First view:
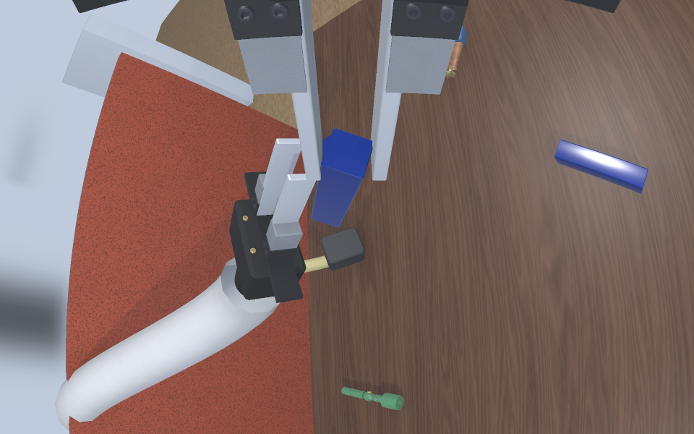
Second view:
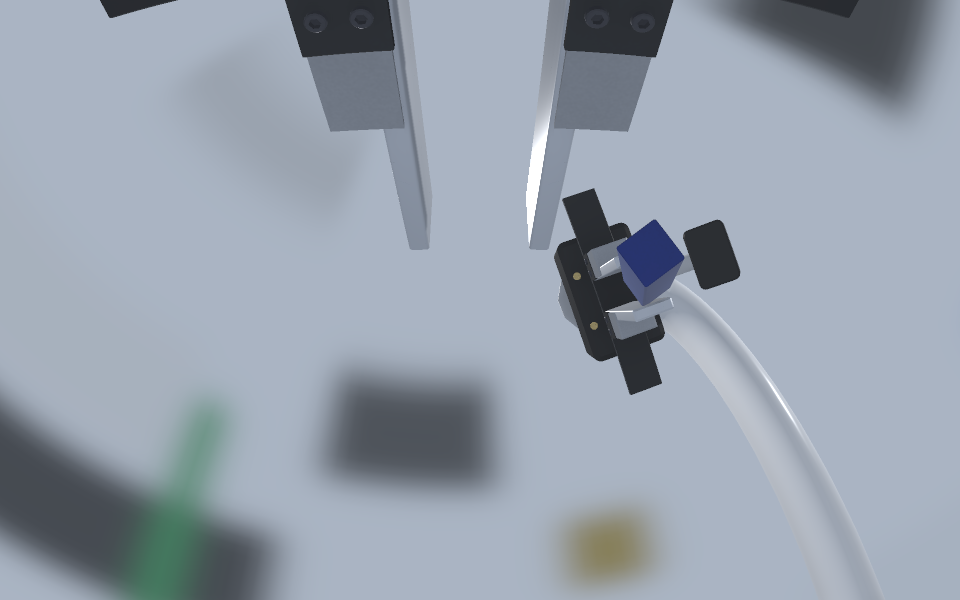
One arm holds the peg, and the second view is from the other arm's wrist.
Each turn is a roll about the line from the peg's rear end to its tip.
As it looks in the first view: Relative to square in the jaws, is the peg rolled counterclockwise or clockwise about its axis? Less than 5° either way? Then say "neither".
Clockwise
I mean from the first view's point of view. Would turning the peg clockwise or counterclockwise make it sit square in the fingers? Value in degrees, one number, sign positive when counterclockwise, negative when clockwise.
17
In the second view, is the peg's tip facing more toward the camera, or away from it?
Toward
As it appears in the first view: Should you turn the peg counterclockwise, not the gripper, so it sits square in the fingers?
Yes
